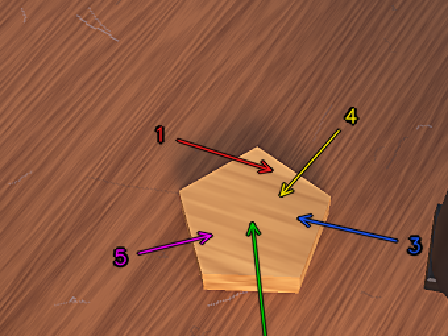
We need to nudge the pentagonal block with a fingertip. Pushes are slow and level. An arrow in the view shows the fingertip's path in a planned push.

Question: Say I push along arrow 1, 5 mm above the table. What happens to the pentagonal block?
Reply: It slides, and turns clockwise by about 35° (seen from above).
